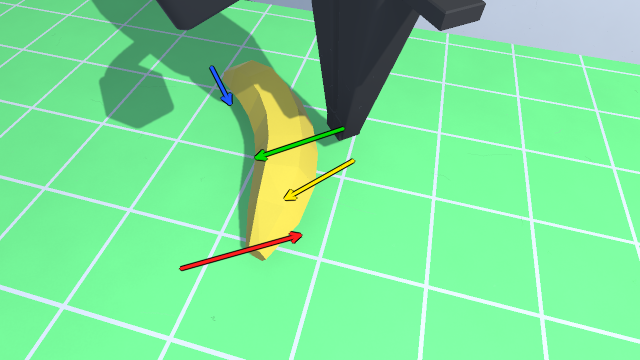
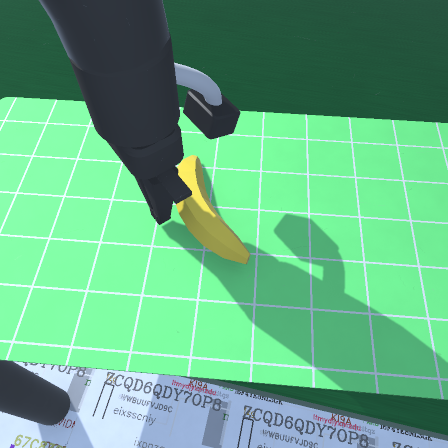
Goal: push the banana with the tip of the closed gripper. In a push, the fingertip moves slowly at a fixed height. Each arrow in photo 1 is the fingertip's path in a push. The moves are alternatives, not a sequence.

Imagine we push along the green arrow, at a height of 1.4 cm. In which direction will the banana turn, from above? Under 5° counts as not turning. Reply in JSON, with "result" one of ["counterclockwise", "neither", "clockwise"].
{"result": "clockwise"}

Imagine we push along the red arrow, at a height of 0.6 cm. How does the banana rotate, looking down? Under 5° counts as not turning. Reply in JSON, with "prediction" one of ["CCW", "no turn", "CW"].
{"prediction": "CCW"}

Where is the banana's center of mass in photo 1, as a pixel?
[273, 132]
